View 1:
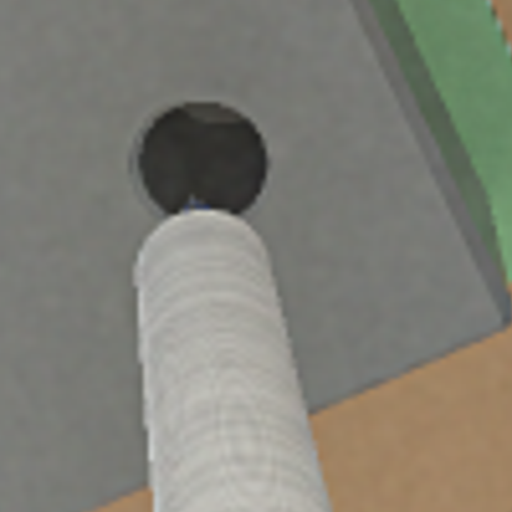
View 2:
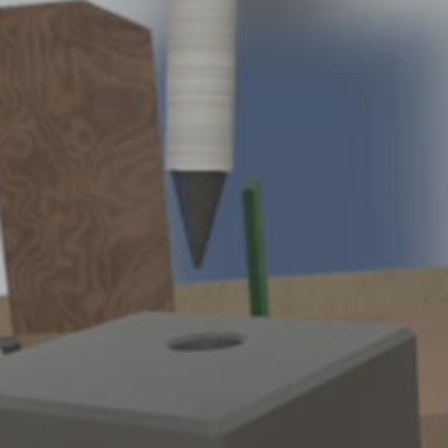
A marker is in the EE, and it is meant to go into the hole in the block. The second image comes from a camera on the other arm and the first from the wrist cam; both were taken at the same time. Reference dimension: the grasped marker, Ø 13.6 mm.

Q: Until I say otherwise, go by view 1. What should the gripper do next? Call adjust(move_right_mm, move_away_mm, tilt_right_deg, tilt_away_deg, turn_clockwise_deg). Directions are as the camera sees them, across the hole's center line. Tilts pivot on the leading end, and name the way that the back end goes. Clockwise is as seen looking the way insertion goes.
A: adjust(0.3, 1.1, -7, 2, 0)
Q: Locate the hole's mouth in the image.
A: x=202, y=166
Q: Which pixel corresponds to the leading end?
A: x=192, y=203
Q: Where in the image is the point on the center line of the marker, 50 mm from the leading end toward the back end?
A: x=224, y=410
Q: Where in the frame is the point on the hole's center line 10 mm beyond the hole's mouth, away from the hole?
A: x=197, y=196
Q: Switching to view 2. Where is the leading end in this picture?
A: x=197, y=268
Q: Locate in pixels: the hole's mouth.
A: x=206, y=341
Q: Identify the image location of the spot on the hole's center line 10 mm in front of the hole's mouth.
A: x=202, y=293
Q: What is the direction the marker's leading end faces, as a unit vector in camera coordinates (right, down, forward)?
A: [-0.02, 0.99, 0.15]
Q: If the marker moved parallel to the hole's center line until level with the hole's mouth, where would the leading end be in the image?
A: x=203, y=340
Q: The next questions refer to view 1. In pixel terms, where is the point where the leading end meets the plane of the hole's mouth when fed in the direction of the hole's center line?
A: x=201, y=157
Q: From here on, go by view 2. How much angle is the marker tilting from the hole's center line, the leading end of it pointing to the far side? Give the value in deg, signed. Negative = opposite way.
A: -3
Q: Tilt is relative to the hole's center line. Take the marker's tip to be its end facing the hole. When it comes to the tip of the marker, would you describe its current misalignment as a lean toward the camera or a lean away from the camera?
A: Toward
